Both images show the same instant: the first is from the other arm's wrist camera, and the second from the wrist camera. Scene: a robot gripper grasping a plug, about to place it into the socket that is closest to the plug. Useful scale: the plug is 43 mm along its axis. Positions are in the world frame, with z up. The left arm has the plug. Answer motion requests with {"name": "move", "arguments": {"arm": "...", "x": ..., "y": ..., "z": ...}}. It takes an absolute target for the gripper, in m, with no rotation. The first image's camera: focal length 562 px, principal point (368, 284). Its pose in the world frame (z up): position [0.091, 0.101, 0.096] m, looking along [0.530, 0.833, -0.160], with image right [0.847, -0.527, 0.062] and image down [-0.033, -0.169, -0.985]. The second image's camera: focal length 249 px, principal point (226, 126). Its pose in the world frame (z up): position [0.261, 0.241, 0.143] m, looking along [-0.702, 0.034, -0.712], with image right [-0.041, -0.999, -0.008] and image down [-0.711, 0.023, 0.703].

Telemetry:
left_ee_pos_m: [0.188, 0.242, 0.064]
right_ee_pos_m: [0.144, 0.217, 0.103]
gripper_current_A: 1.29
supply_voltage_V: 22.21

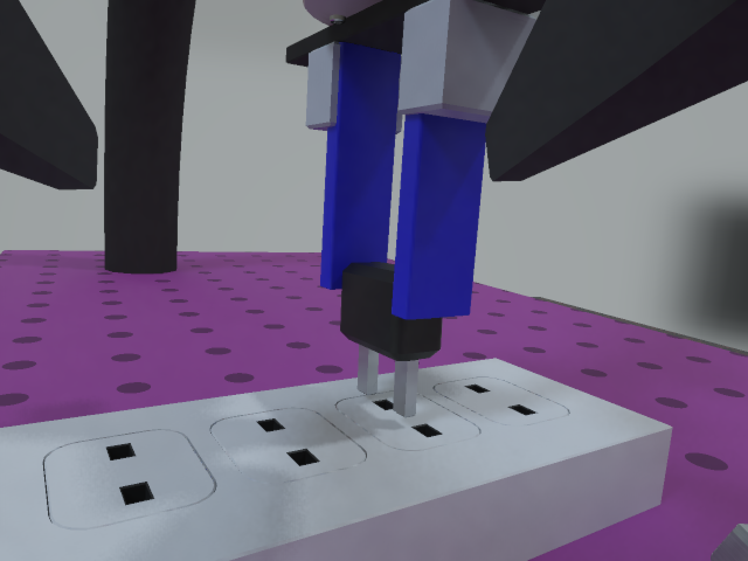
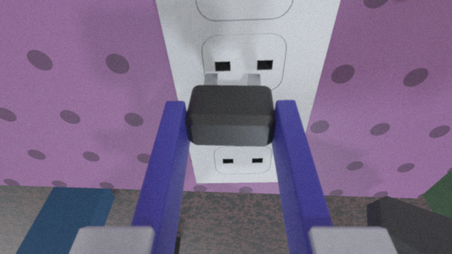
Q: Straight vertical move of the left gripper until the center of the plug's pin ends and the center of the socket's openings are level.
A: {"name": "move", "arguments": {"arm": "left", "x": 0.188, "y": 0.242, "z": 0.061}}
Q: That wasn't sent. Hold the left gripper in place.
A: {"name": "move", "arguments": {"arm": "left", "x": 0.188, "y": 0.242, "z": 0.064}}
